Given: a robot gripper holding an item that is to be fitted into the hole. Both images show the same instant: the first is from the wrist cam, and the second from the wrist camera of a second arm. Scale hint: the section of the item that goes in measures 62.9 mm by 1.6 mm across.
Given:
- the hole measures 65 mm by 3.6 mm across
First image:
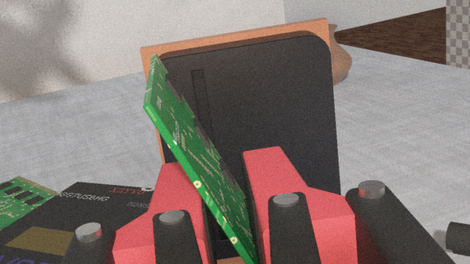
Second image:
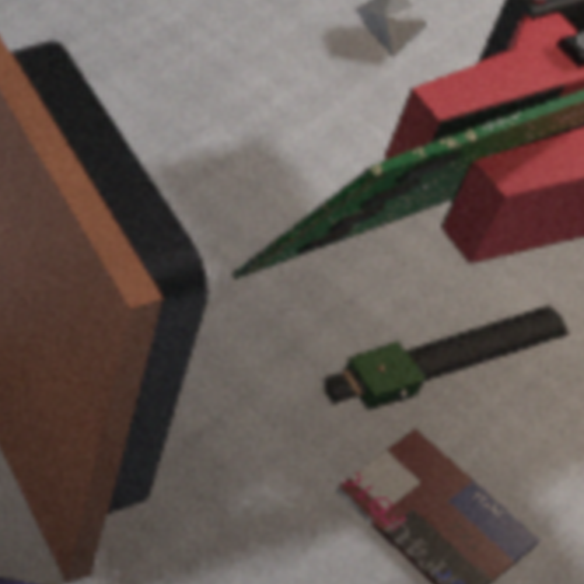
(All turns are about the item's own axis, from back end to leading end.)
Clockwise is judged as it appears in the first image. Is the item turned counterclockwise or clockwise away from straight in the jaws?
counterclockwise

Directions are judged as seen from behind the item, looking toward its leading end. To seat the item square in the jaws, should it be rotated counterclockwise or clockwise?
clockwise

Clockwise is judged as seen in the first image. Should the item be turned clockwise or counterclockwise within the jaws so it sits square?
clockwise

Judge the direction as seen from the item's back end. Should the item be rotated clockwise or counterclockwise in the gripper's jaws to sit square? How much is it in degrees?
clockwise, 22°
